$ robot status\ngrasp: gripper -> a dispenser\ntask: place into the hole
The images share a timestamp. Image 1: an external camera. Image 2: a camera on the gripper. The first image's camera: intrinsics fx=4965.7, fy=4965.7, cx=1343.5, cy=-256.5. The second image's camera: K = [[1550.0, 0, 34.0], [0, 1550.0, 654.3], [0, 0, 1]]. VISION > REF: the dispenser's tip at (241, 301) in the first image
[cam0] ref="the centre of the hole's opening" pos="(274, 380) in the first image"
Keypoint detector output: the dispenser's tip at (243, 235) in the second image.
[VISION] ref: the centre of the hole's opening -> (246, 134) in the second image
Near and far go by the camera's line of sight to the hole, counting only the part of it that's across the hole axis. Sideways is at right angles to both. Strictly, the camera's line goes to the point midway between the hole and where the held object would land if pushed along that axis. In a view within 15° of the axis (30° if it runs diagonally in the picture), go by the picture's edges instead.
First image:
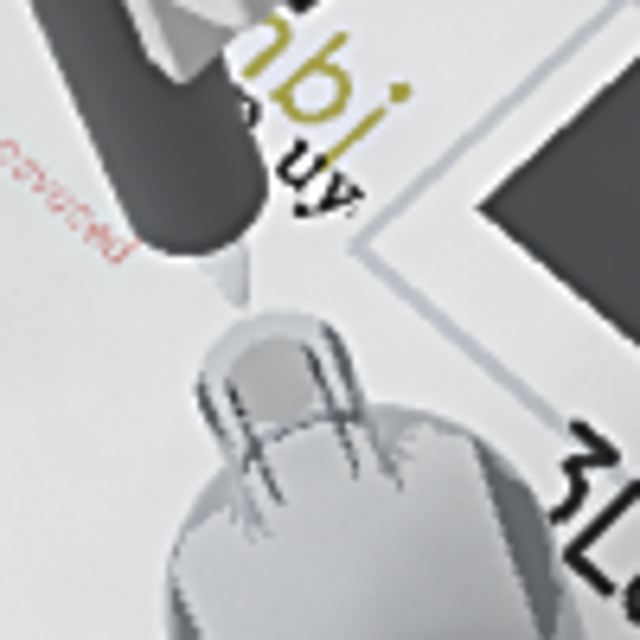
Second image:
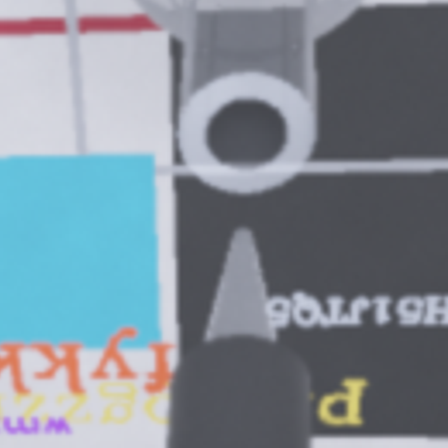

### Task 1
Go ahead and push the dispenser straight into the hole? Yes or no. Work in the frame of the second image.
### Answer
Yes. It's lined up and straight, so push it straight in.
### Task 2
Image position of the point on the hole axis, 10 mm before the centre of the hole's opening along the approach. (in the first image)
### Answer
(259, 343)
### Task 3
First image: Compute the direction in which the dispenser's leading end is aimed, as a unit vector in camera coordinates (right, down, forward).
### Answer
[-0.01, 0.53, 0.85]
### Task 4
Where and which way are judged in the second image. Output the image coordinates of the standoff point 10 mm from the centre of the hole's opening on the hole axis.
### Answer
(245, 181)
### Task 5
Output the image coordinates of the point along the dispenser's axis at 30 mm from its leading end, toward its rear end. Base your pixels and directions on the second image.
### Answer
(239, 405)
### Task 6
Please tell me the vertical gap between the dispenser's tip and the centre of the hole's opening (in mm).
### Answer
21.2 mm
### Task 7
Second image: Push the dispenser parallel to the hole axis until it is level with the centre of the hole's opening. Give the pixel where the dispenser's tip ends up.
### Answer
(245, 133)
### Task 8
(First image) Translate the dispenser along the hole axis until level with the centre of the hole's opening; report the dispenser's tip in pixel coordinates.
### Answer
(274, 381)
